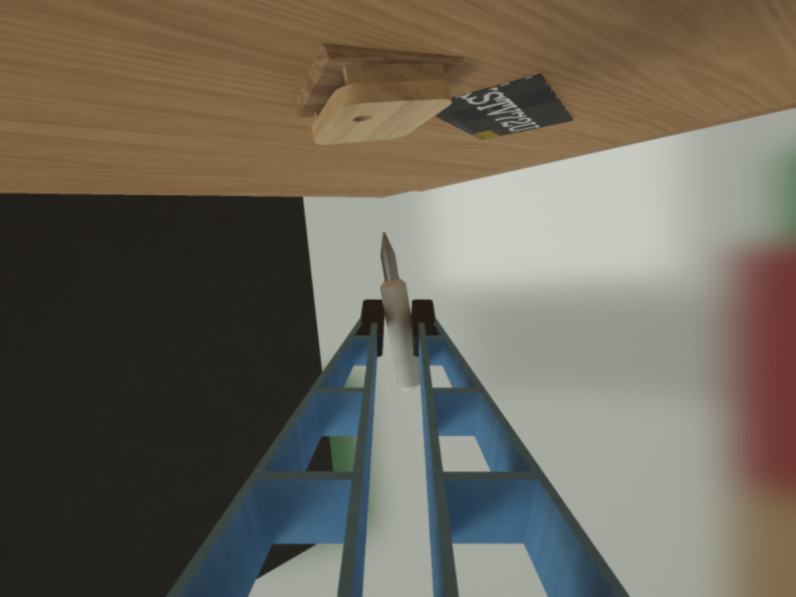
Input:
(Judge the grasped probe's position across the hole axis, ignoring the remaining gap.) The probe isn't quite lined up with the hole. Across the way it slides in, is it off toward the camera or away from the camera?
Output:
toward
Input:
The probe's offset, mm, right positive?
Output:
0.7 mm
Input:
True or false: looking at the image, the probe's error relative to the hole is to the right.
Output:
True
